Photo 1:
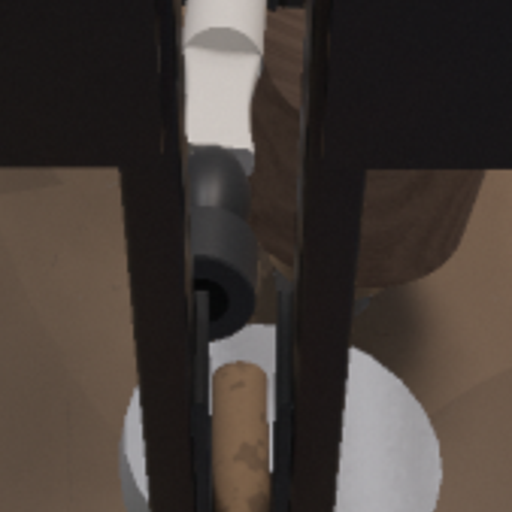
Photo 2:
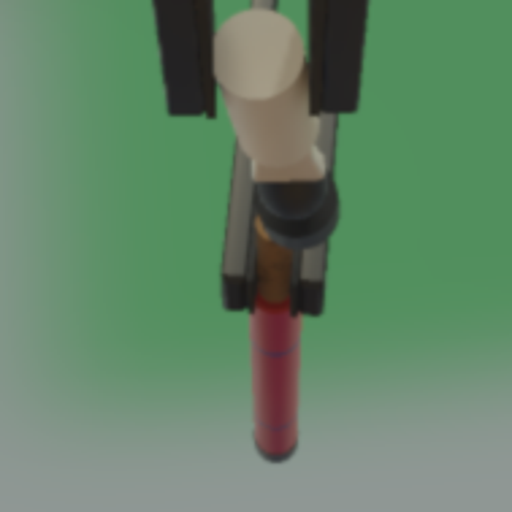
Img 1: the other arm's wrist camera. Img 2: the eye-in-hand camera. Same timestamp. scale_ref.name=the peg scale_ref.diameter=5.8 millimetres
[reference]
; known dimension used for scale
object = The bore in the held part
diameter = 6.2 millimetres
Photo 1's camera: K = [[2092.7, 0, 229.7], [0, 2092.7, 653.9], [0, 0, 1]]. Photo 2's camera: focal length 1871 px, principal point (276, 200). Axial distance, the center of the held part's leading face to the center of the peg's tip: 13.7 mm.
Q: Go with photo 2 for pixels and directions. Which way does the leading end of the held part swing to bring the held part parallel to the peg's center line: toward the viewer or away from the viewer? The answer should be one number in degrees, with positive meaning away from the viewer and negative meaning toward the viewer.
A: -9

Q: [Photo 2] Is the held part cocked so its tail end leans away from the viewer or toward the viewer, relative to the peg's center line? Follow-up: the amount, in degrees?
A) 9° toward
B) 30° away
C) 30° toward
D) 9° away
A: A

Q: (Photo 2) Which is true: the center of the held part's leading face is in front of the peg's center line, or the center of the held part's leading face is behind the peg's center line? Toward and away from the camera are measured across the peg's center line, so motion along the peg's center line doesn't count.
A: in front

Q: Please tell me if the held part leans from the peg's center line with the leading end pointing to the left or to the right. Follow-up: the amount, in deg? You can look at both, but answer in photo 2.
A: 4° right

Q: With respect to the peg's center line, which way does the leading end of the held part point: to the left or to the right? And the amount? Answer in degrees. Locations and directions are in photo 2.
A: 4° right
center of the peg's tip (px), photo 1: (239, 379)
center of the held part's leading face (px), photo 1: (200, 301)
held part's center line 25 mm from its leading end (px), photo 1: (212, 165)
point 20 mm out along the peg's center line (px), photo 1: (236, 238)
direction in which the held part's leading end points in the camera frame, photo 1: [-0.05, 0.74, -0.67]
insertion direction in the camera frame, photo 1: [0.01, 0.84, -0.55]
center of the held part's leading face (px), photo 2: (299, 210)
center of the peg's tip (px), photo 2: (274, 222)
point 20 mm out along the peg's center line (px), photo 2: (274, 173)
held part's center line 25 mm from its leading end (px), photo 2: (288, 169)
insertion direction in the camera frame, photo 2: [0.00, 0.37, 0.93]
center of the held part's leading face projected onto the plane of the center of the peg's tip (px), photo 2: (299, 243)
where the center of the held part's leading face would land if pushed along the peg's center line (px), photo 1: (201, 399)

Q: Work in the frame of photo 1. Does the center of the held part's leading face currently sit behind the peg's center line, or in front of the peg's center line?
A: behind
